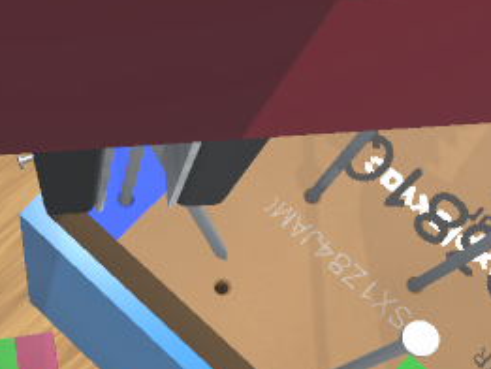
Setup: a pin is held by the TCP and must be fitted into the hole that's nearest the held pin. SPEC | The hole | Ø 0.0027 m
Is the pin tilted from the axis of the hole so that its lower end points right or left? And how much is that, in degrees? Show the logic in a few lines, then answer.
Lower end at (225, 259)
30 mm back along its center line: (185, 191)
If it were straight, that would be at (267, 203)
The difference has a component of 76.5 px left
At about 6.29 px/mm, that's 76.5 / 6.29 = 12.2 mm
Its rear end leans asin(12.2 / 30) = 24° that way, so its lower end points right
Answer: right, 24°
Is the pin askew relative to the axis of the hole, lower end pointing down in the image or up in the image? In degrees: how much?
down, 6°
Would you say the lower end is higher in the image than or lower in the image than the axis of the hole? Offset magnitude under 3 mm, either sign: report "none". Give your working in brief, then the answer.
Lower end at (225, 259), hole at (221, 287)
Gap along the axis ≈ 6.2 mm
Pushed straight in, it lands at (219, 268)
Its miss has a component of 18.5 px up in the image
Scale that way ≈ 4.76 px/mm
Offset = 18.5 / 4.76 = 3.9 mm
Answer: higher
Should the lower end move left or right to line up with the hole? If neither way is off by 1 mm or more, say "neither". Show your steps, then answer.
Lower end at (225, 259), hole at (221, 287)
Gap along the axis ≈ 6.2 mm
Pushed straight in, it lands at (219, 268)
Its miss has a component of 2.0 px left
Scale that way ≈ 4.98 px/mm
Offset = 2.0 / 4.98 = 0.4 mm
Answer: neither
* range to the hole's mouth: 16.5 cm
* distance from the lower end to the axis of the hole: 3.9 mm
